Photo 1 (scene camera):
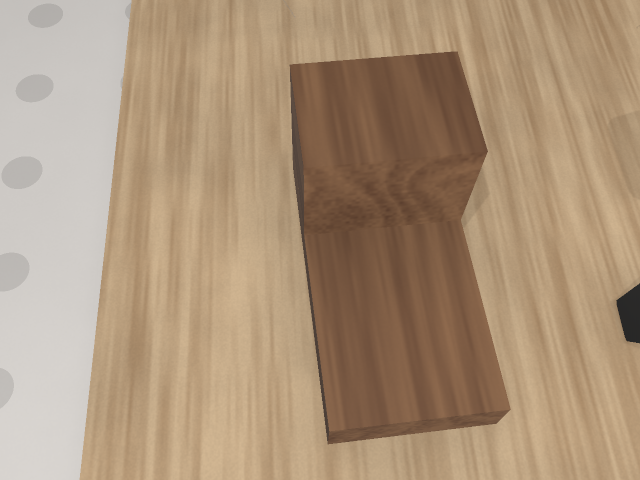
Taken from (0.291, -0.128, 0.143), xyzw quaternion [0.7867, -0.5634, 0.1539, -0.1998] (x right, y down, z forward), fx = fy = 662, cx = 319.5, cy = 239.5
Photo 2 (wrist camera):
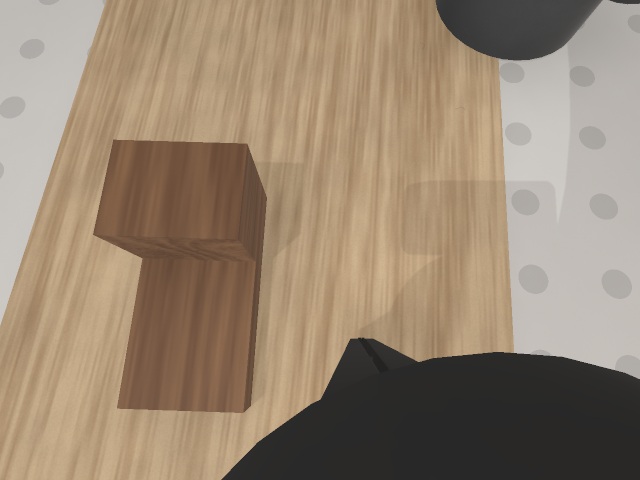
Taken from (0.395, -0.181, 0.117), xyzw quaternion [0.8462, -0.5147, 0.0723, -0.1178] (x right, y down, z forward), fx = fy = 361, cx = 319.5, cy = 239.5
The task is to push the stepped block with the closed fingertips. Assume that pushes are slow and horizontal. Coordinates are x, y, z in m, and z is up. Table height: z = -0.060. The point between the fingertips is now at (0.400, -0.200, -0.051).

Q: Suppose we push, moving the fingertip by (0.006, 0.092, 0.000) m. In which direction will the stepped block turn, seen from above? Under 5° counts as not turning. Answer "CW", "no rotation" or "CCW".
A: no rotation
